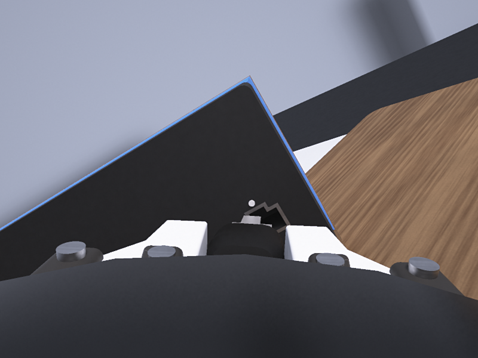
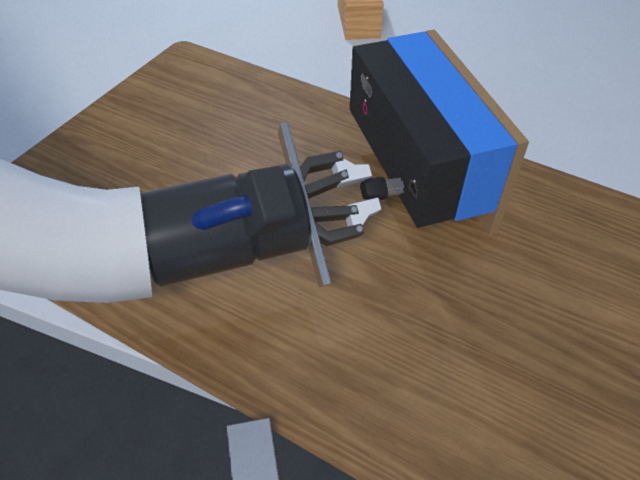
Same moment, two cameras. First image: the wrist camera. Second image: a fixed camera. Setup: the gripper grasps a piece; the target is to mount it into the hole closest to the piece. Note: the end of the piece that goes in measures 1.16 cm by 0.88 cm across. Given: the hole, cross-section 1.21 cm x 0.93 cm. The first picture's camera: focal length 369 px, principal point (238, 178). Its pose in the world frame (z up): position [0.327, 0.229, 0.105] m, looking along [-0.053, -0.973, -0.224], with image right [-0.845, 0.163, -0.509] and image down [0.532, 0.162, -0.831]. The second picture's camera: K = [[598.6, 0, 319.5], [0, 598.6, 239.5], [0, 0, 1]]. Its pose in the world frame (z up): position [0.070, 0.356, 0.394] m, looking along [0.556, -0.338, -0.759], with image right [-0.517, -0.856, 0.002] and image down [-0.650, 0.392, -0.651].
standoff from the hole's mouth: 10.3 mm
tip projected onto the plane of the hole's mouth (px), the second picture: (412, 183)
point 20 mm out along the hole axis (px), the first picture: (267, 254)
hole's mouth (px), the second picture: (413, 189)

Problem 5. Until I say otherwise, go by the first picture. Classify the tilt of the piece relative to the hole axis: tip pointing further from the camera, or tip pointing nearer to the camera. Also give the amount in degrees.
further, 12 degrees

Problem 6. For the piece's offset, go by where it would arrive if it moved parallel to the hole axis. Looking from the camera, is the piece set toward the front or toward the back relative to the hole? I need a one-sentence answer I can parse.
It is set toward the front.

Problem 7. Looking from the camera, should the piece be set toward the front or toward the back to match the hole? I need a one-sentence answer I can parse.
It should be set toward the back.

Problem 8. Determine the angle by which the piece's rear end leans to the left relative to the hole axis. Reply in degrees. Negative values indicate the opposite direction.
+3

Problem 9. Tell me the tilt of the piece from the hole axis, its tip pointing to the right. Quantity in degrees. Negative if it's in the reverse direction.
+3

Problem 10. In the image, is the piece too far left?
Yes

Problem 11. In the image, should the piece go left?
No
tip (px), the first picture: (251, 234)
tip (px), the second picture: (400, 186)
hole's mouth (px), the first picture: (265, 224)
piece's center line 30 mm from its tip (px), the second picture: (366, 190)
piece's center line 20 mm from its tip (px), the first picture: (246, 252)
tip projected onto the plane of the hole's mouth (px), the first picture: (251, 220)

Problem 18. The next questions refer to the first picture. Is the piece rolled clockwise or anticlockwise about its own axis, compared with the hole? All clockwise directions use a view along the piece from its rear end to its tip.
clockwise

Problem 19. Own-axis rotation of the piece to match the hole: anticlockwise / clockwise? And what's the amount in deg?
anticlockwise, 32 degrees

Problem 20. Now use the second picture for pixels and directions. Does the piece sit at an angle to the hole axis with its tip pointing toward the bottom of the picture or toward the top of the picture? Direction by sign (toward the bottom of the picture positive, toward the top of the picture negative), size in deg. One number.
+6

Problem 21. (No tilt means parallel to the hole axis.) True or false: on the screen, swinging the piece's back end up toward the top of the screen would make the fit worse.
True
